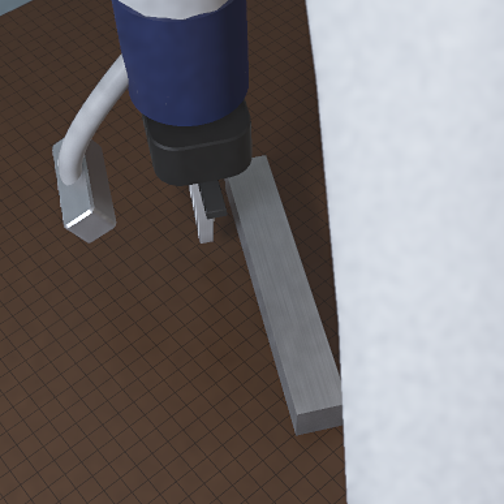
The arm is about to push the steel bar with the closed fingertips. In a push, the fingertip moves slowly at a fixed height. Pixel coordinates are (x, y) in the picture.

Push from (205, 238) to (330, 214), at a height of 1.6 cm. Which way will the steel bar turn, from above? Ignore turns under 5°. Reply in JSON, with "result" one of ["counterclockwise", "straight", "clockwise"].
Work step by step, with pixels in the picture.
In the picture, it goes mostly right.
The center of mass is at (279, 283).
The push's line passes above the center of mass.
Pushing right, above the center of mass, turns it clockwise.
Answer: {"result": "clockwise"}
